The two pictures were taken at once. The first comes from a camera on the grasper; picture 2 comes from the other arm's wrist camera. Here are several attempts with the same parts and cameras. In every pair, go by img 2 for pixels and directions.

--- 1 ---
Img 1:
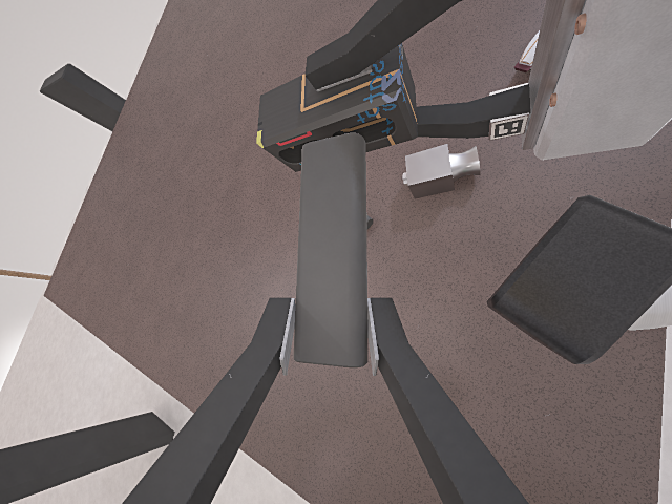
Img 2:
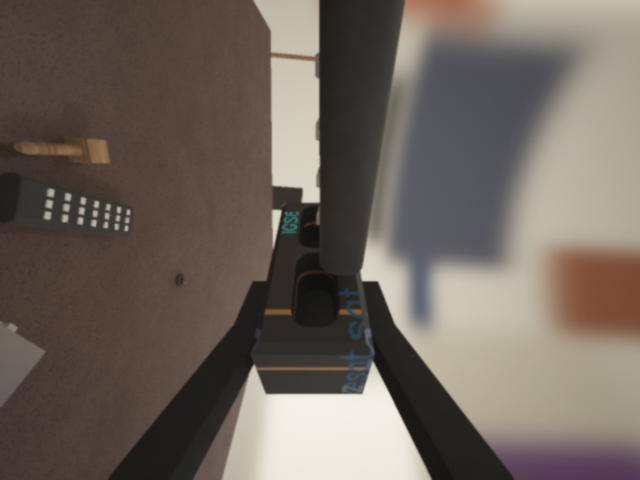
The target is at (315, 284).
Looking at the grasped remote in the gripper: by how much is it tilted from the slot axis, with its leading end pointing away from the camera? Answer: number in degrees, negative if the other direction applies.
0.0
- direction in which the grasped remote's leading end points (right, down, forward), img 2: [0.00, 0.77, 0.64]

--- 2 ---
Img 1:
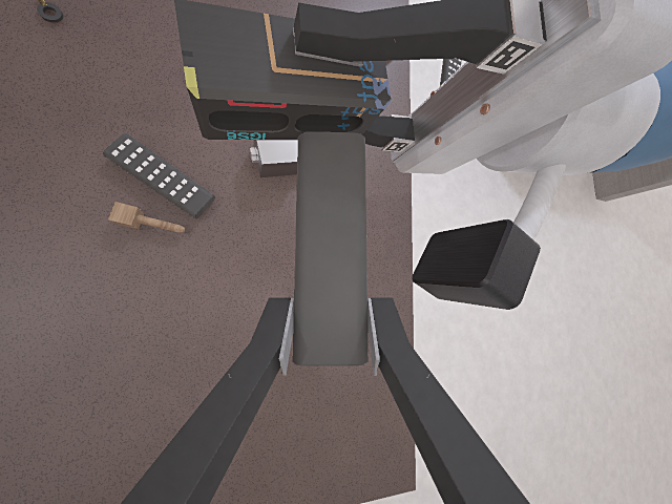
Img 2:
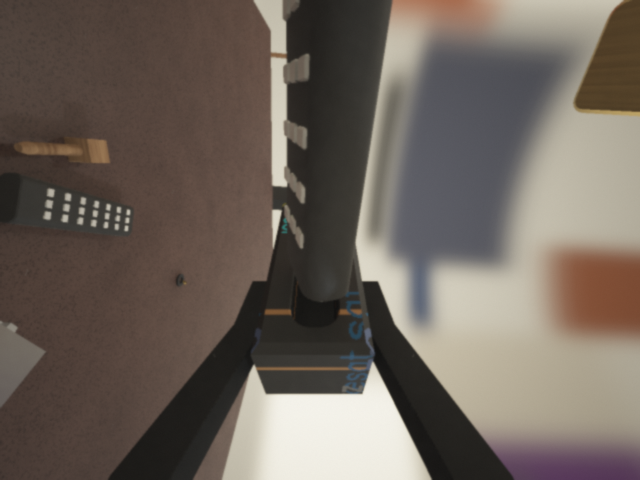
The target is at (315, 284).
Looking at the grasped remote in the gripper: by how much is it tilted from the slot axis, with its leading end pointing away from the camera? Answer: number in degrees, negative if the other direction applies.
-10.4
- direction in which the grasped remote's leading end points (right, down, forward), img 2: [-0.06, 0.87, 0.49]

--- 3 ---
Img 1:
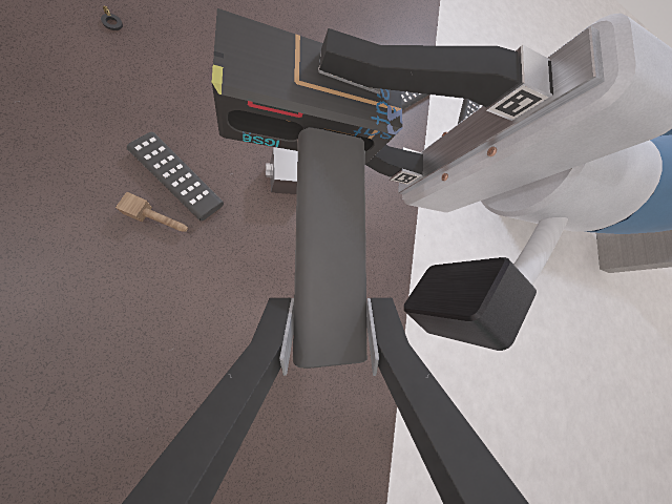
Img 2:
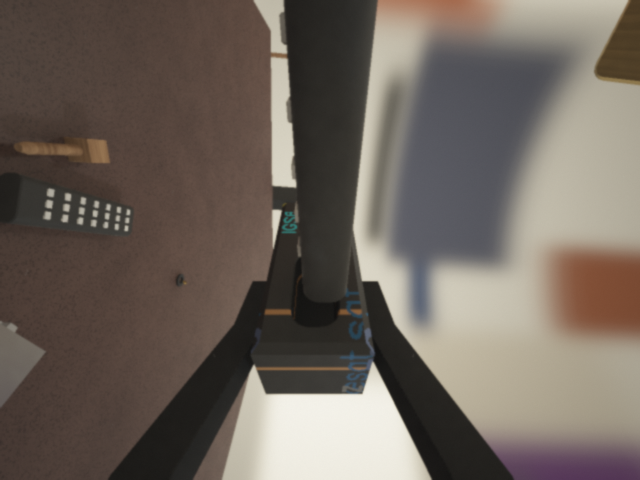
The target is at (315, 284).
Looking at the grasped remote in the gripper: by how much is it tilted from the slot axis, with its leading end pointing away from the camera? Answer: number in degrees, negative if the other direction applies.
0.0
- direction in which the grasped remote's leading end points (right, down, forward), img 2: [0.00, 0.77, 0.64]
